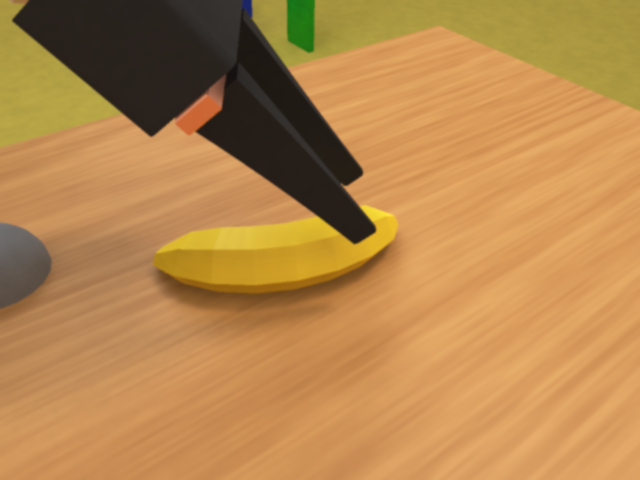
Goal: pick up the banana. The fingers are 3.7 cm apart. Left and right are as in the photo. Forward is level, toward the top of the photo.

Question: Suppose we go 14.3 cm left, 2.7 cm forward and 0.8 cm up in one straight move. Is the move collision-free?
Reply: Yes.
